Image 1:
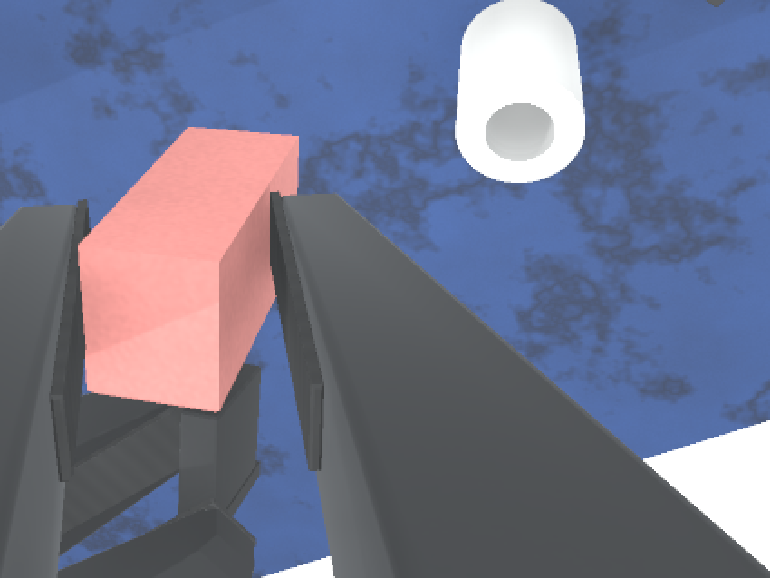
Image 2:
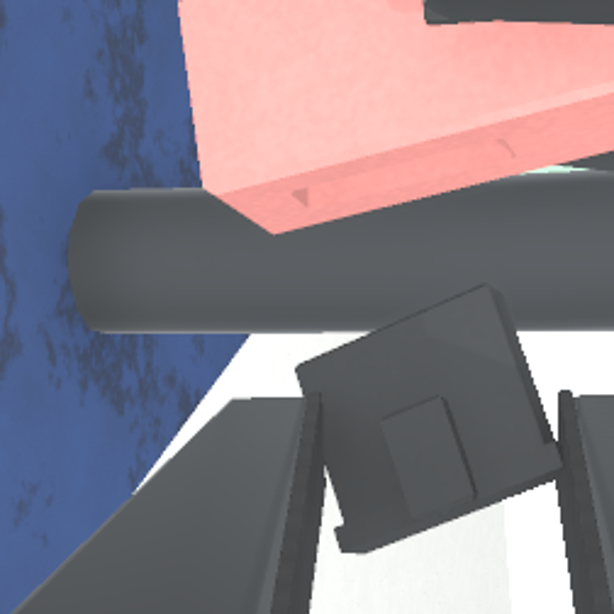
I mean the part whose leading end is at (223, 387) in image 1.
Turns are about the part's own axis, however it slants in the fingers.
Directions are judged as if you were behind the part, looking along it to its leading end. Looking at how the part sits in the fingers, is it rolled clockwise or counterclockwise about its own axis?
Counterclockwise
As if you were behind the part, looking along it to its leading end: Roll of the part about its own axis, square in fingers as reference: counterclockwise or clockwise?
Counterclockwise
